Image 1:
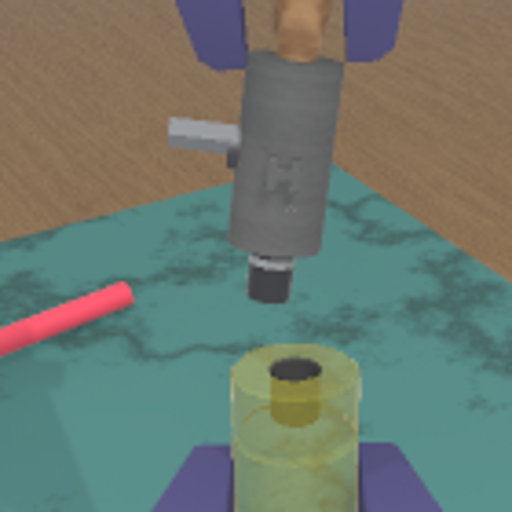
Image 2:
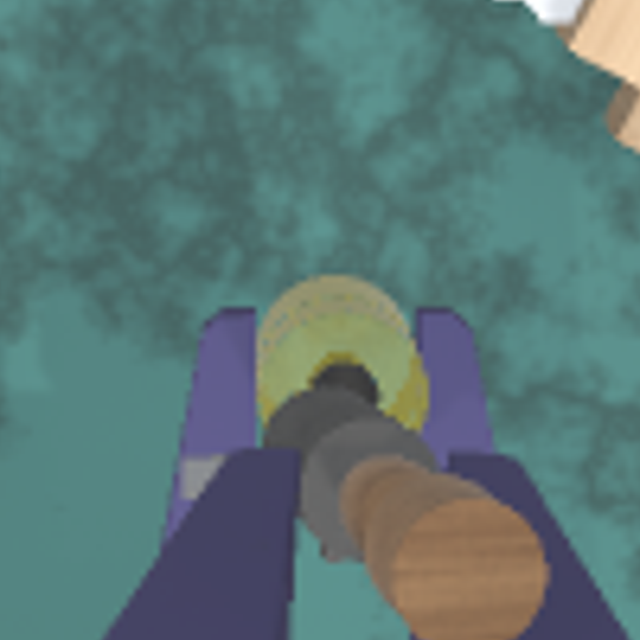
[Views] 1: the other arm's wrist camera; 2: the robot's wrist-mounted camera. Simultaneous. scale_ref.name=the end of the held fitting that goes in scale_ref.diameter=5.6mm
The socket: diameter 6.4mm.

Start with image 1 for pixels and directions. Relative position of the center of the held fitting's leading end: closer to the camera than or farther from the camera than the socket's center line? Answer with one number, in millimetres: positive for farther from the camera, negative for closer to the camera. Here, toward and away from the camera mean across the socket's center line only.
-1.5
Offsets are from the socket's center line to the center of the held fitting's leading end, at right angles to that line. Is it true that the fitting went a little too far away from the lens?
No
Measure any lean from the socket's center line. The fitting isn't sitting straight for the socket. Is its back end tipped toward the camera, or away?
Away
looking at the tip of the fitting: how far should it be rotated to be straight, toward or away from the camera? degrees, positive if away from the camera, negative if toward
+5°
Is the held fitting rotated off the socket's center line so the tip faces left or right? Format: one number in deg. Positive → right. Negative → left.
-7
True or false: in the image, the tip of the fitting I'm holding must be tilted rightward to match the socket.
True
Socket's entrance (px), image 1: [295, 369]
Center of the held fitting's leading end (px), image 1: [267, 296]
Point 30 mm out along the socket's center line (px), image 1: [293, 144]
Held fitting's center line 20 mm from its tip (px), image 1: [286, 138]
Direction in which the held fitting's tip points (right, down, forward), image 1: [-0.13, 0.94, 0.32]
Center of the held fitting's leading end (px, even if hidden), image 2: [312, 439]
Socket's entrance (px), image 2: [343, 397]
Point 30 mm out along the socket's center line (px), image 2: [359, 473]
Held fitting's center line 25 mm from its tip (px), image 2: [361, 481]
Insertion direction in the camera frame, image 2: [-0.04, -0.15, 0.99]
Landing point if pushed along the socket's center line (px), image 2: [309, 413]
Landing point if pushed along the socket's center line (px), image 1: [269, 374]
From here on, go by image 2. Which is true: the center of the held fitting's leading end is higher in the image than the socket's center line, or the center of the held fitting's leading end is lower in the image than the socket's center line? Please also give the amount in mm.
1.6 mm lower
